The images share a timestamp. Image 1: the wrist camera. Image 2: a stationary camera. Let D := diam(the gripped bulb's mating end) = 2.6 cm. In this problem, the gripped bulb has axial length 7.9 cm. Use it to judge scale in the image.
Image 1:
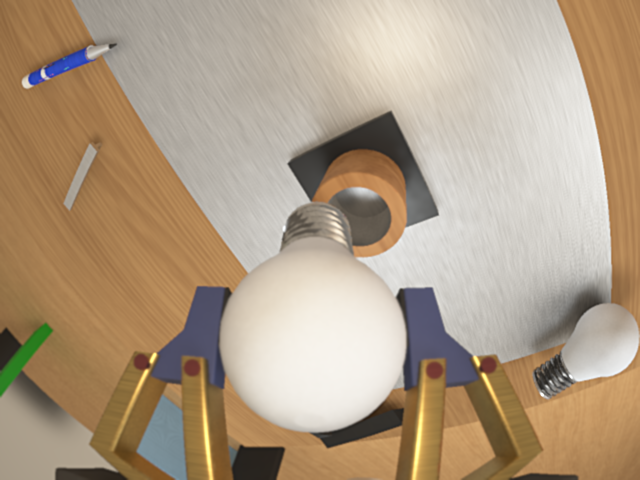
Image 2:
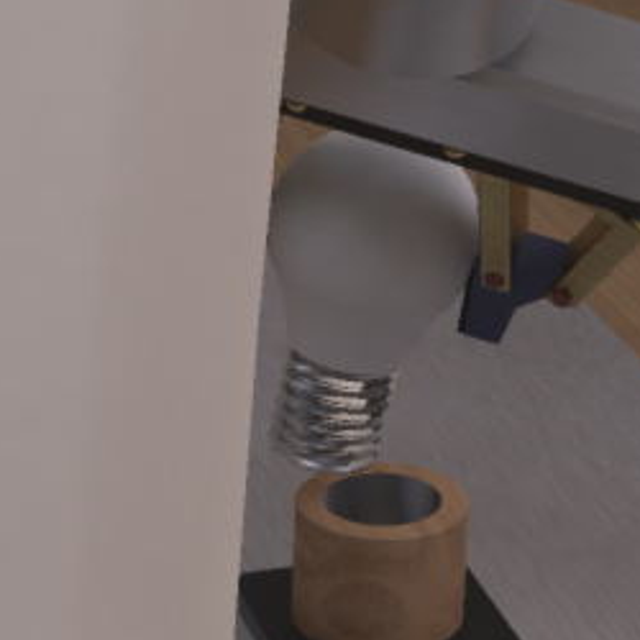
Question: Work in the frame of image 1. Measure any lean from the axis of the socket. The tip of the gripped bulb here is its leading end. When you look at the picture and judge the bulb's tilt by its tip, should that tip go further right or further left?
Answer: The tip should go further right.
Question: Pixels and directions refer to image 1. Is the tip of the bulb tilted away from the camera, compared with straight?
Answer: Yes
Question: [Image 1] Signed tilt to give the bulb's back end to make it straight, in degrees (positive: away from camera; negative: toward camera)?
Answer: +3°
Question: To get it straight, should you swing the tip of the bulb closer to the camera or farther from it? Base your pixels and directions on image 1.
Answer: closer
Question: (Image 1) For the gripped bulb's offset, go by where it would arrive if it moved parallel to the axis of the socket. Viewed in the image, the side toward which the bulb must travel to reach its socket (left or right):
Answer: Right
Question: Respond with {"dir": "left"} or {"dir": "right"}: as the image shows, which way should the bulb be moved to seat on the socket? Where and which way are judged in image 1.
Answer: {"dir": "right"}
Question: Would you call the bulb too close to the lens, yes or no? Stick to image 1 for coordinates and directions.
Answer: No
